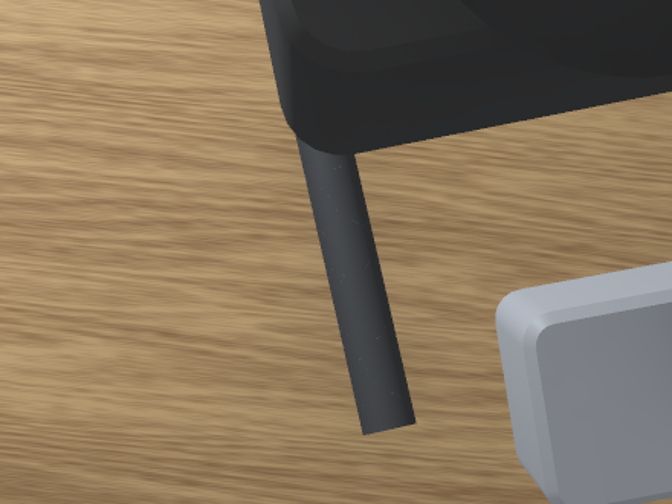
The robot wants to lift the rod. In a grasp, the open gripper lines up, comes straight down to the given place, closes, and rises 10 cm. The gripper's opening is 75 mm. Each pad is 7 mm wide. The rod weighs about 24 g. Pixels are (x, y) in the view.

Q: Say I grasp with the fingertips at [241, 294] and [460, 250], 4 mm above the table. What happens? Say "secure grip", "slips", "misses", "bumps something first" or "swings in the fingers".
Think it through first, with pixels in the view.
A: Way in: clear.
The fingers overlap it by 14 mm from their tips.
Width at the pads: 17 mm
Once gripped, the pads press on it head-on.
Weight: about 24 g
Center of mass: [354, 272], 1 mm horizontally from the middle of where it's gripped
The pads can hold that.
Answer: secure grip
